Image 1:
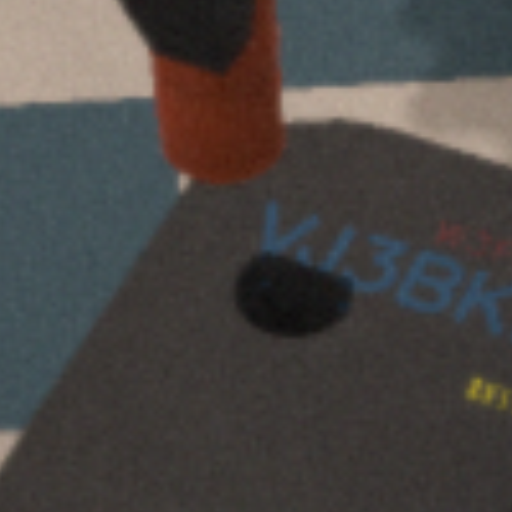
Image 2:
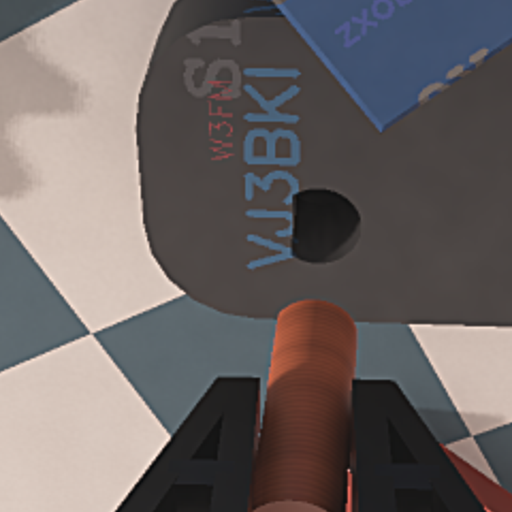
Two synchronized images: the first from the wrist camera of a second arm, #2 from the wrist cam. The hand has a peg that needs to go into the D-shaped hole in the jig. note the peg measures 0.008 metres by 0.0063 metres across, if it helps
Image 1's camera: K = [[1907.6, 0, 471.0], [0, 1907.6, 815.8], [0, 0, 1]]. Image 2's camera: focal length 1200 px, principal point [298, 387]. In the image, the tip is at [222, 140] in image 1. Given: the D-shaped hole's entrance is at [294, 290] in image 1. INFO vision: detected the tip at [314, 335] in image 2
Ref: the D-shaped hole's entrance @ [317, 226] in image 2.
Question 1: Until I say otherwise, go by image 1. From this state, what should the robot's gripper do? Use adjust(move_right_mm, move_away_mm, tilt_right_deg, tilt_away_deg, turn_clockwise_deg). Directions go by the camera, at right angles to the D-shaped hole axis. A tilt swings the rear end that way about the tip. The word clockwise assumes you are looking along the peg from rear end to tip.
adjust(3.8, -2.0, -1, -2, 24)
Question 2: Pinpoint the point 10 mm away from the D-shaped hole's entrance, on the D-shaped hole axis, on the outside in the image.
[285, 183]
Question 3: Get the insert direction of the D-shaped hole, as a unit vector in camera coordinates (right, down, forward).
[-0.02, 0.46, 0.89]
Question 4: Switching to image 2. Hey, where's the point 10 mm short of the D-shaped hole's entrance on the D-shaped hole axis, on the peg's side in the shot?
[314, 283]
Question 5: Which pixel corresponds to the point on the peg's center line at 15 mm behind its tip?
[303, 441]
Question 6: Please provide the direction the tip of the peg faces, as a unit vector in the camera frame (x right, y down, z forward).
[0.08, -0.62, 0.78]
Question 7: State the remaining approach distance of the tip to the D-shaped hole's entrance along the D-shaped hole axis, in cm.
1.22 cm
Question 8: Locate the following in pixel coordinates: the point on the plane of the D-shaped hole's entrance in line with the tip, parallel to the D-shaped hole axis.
[318, 263]
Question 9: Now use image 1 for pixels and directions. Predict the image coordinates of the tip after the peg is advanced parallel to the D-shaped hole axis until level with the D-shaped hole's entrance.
[238, 273]
